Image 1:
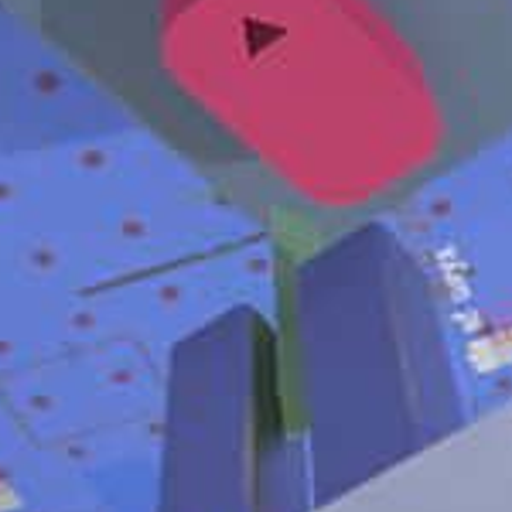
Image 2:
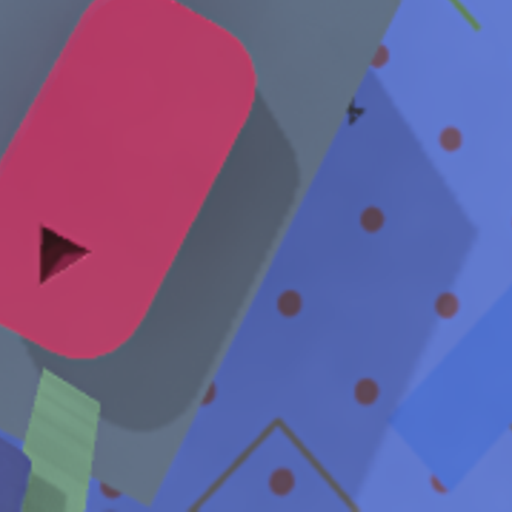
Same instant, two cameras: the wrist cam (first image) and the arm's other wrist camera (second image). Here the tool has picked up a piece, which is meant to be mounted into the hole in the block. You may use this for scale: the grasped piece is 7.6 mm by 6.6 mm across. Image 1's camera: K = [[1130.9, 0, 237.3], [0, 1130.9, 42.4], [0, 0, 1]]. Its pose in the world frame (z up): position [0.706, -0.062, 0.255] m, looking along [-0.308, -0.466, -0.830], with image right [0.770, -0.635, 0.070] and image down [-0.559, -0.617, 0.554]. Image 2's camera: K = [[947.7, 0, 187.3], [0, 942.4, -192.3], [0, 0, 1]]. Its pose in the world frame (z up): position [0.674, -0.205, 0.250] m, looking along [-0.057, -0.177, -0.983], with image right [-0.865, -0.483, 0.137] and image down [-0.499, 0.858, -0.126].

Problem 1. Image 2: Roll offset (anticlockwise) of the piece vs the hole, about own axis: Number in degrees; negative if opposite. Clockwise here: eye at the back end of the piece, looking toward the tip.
-2
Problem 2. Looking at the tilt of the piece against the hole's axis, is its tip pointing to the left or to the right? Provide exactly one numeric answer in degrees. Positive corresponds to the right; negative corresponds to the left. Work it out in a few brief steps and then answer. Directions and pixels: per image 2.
Tip at (61, 402)
10 mm back along its center line: (48, 463)
If it were straight, that would be at (62, 449)
The difference has a component of 13.7 px to the left
At about 9.84 px/mm, that's 13.7 / 9.84 = 1.4 mm
Its back end leans asin(1.4 / 10) = 8° that way, so its tip points to the right
So: 8
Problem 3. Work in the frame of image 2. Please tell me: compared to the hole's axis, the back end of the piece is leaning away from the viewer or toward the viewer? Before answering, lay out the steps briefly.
Tip at (61, 402)
10 mm back along its center line: (48, 463)
If it were straight, that would be at (62, 449)
The difference has a component of 12.8 px away from the viewer
At about 10.38 px/mm, that's 12.8 / 10.38 = 1.2 mm
Its back end leans asin(1.2 / 10) = 7° that way, so its tip points toward the viewer
So: Away
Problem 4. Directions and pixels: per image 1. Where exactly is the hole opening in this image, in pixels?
(260, 36)
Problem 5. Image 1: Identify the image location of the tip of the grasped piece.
(287, 224)
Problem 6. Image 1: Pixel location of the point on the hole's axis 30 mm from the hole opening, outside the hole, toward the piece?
(277, 139)
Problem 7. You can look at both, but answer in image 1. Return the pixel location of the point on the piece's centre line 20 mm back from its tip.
(294, 309)
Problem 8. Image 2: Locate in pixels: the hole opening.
(57, 254)
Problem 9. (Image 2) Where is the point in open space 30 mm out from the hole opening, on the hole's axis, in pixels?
(57, 329)
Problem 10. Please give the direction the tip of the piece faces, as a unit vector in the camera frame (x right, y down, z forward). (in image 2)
[0.00, 0.00, 1.00]
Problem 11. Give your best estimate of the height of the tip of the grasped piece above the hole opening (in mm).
49.3
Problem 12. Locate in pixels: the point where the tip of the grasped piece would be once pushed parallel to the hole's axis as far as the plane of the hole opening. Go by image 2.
(59, 255)
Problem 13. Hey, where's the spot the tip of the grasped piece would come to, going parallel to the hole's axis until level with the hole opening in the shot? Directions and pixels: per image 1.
(258, 37)
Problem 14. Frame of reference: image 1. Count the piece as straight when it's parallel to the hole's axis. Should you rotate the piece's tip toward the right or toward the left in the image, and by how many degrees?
Toward the left, 3°
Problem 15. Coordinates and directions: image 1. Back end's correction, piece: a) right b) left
a
